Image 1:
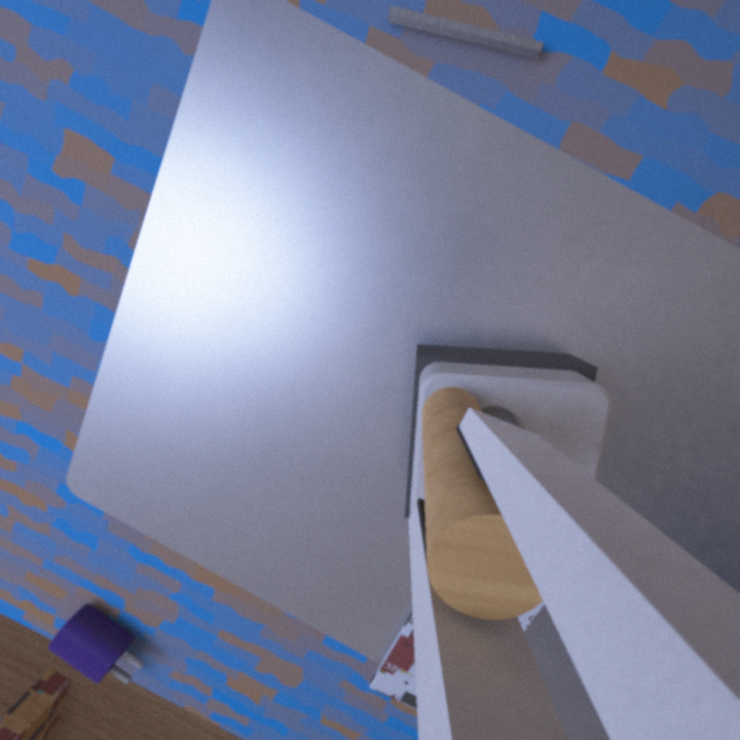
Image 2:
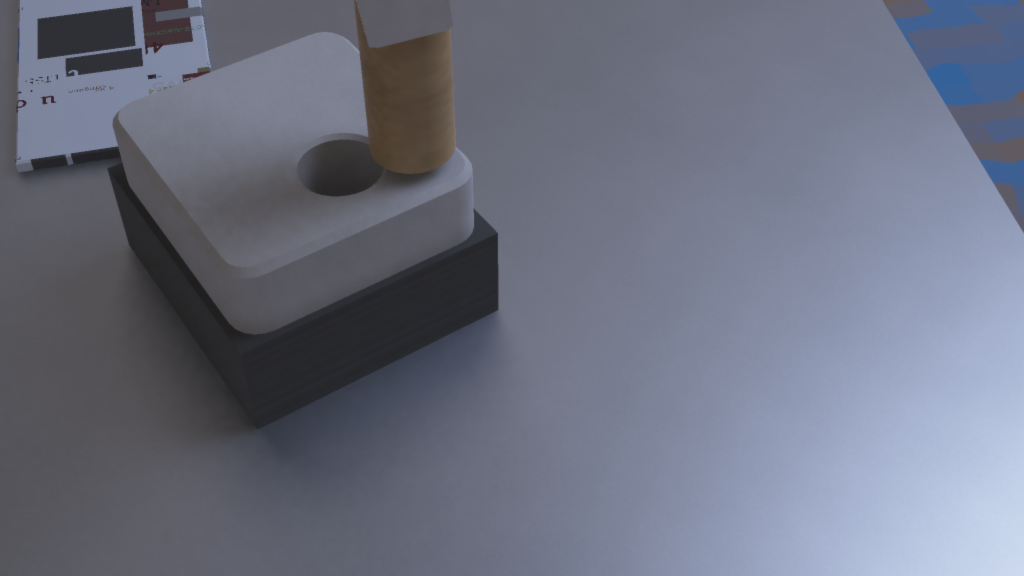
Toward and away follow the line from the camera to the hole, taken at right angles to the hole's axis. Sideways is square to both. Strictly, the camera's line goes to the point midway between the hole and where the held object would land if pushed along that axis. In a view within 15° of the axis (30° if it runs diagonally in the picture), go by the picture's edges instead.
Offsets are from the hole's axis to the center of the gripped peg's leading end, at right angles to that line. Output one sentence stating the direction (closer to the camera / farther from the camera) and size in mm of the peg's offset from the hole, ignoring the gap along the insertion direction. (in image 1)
The peg is 13.2 mm closer to the camera.
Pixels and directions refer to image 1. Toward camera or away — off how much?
13.2 mm toward the camera.
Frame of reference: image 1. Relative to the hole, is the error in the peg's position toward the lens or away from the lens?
Toward the lens
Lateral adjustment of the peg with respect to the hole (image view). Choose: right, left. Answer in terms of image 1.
Right
